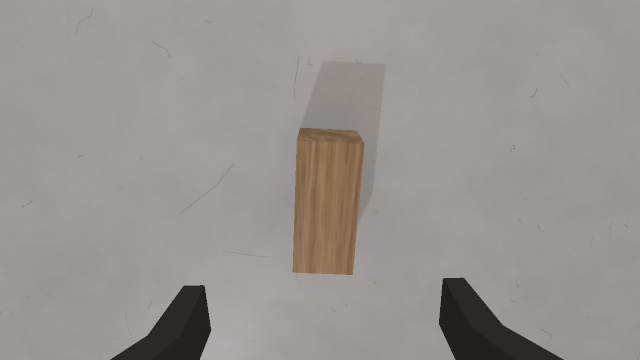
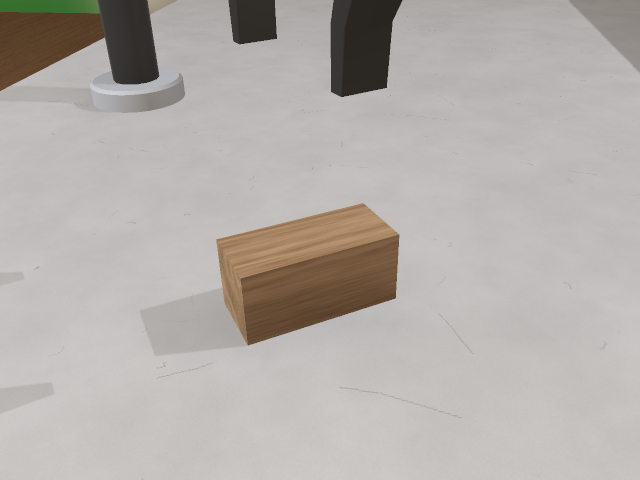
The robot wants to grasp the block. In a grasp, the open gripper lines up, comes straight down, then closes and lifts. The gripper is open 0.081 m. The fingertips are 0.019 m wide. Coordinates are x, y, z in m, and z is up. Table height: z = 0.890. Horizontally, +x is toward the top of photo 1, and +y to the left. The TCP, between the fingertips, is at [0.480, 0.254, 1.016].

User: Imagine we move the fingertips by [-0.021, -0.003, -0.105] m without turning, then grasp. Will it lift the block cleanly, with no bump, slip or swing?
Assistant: Yes.

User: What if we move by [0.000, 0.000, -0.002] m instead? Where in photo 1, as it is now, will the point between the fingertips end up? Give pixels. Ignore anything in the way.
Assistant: [323, 301]

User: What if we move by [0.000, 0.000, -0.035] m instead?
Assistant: [322, 254]

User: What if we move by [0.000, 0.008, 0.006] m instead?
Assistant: [300, 316]

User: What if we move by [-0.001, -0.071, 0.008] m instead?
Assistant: [541, 323]

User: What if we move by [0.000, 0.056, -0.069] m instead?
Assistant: [215, 222]

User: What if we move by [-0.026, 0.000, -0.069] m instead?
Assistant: [322, 264]

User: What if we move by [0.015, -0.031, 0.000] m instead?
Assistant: [416, 266]
